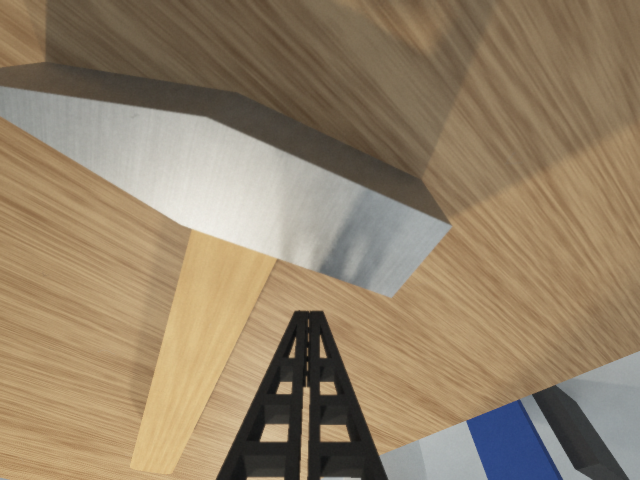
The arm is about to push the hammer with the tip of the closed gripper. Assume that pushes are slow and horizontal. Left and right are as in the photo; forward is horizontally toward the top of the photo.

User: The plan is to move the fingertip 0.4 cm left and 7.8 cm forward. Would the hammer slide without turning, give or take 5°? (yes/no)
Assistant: no

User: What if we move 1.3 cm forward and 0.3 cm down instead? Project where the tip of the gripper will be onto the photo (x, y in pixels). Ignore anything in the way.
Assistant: [308, 285]

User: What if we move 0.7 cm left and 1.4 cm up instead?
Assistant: [289, 343]

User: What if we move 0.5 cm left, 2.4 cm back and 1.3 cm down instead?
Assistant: [299, 327]

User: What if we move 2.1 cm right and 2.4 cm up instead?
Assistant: [370, 369]

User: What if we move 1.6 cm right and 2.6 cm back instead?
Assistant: [345, 352]
